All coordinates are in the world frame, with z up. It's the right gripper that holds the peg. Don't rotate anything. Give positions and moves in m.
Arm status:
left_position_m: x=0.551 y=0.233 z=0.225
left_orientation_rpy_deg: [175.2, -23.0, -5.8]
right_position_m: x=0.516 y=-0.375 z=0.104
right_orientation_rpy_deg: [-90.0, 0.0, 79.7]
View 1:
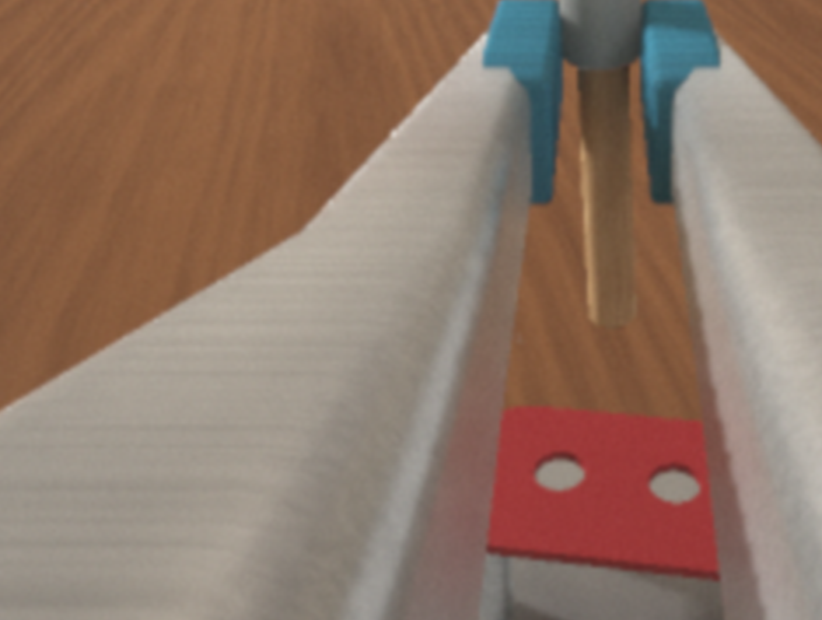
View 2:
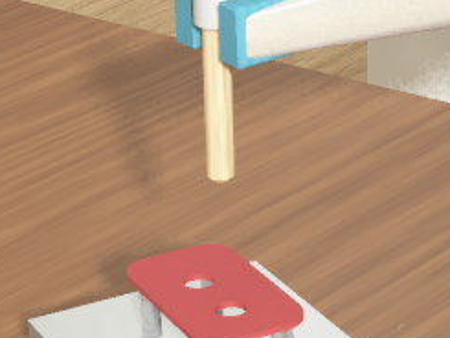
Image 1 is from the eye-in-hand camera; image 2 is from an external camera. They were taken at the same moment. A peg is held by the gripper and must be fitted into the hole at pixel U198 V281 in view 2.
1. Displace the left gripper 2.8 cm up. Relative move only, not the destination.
x=0.000 y=0.000 z=0.028
